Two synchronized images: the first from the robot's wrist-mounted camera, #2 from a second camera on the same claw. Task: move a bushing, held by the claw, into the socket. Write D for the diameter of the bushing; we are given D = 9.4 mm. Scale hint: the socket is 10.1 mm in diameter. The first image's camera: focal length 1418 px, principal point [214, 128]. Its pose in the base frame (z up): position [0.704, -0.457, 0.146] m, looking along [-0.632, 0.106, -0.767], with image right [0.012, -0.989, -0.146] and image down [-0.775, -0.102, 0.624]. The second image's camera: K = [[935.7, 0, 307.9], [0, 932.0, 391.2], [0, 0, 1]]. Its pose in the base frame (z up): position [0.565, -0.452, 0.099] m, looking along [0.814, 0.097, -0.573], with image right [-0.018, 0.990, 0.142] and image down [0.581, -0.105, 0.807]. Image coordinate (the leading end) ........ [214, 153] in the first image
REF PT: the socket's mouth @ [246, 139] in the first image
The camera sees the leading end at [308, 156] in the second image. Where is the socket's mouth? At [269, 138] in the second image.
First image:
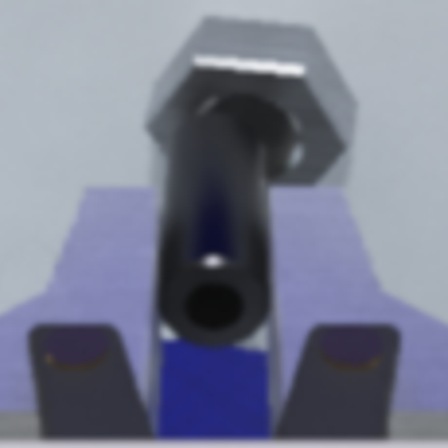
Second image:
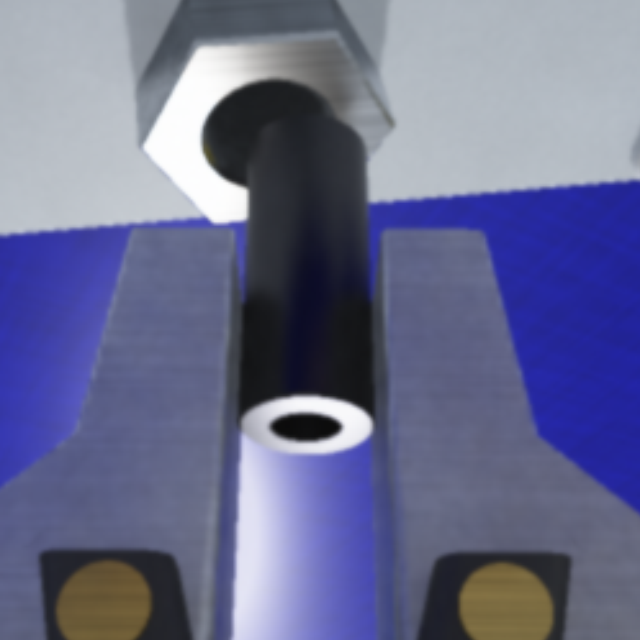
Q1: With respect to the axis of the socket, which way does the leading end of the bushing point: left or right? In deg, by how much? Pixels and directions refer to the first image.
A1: left, 7°
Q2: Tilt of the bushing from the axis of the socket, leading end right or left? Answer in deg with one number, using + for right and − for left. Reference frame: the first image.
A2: -7
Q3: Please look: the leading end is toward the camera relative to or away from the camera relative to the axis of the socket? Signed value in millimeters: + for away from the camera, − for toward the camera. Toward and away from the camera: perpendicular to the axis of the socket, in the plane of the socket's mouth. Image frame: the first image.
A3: +0.4
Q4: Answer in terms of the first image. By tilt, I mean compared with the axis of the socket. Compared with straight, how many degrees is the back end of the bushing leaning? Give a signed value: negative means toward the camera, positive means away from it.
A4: -9°
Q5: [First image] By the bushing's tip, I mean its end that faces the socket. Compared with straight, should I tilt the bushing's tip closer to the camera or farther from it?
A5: Closer to the camera.
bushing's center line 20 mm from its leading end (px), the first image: [214, 278]
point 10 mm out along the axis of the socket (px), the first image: [232, 206]
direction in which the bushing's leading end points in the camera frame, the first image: [0.00, -0.52, 0.86]
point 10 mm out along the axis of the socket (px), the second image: [285, 225]
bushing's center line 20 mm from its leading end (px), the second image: [306, 377]
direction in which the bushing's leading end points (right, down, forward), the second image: [0.01, -0.89, 0.46]
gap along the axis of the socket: 2.6 mm
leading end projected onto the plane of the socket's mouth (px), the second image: [303, 135]
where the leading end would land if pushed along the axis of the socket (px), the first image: [218, 136]
